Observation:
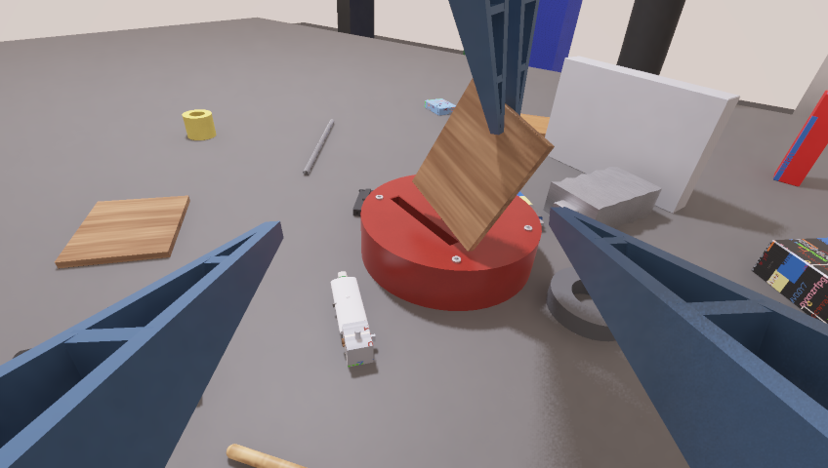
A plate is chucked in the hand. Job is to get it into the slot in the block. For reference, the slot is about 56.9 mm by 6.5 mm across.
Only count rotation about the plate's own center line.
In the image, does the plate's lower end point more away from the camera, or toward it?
Away
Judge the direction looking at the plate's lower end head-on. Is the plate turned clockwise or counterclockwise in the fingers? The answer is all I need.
Counterclockwise
